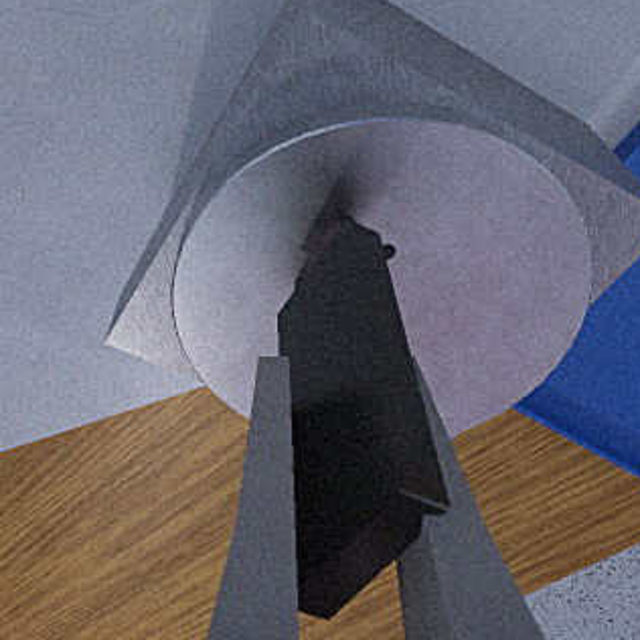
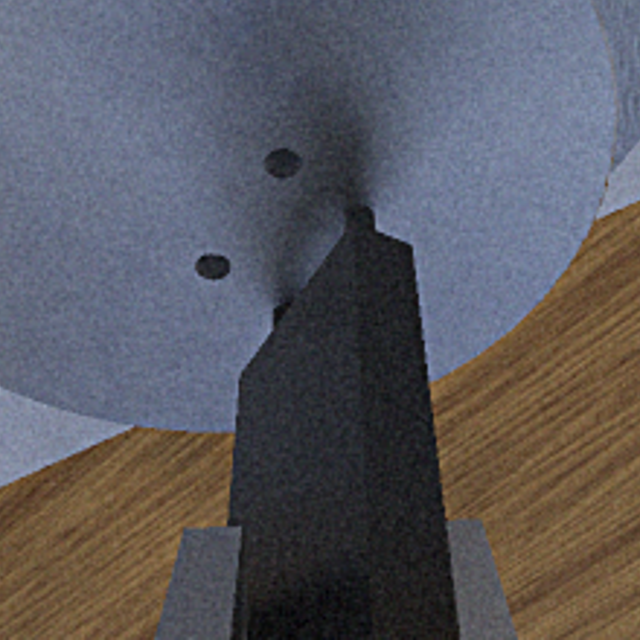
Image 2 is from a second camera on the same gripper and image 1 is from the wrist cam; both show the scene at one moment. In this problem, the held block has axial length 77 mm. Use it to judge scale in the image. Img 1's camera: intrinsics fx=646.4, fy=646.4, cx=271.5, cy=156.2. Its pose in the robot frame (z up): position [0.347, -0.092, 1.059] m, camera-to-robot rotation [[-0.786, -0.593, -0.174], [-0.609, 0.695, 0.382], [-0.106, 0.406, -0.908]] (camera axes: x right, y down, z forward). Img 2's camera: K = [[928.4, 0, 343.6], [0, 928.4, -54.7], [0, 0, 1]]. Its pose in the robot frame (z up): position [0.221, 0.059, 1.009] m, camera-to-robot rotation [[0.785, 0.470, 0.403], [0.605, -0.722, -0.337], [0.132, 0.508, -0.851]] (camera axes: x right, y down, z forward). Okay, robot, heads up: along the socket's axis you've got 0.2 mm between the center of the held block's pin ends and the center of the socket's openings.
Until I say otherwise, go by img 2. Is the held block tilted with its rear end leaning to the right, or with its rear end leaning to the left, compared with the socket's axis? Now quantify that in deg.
0°

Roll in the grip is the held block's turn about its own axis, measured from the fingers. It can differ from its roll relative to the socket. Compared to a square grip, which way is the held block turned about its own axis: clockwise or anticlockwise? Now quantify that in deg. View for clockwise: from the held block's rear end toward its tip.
clockwise, 29°

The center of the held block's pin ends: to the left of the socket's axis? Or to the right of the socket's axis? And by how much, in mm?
right, 11 mm

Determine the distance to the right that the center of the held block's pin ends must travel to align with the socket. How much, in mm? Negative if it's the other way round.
-11

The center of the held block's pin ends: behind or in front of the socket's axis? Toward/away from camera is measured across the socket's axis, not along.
behind

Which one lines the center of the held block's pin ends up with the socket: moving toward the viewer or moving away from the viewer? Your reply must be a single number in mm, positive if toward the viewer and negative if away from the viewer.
8
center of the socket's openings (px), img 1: [362, 281]
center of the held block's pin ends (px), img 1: [324, 253]
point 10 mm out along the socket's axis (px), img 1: [367, 307]
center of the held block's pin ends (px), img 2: [321, 263]
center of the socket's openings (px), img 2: [246, 217]
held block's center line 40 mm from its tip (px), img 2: [324, 554]
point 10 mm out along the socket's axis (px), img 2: [241, 272]
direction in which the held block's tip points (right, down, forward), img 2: [-0.03, -0.46, 0.89]
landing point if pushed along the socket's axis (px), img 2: [321, 262]
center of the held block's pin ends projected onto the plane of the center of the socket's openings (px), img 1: [324, 253]
